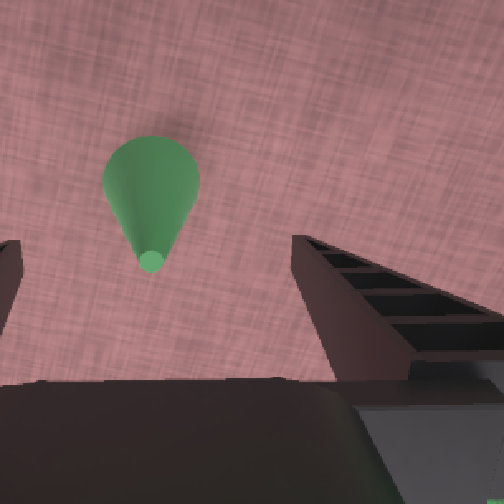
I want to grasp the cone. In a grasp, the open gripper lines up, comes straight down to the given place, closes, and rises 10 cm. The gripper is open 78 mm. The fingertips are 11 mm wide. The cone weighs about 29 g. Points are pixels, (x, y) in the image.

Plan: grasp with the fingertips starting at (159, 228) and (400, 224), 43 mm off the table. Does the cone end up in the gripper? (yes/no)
no
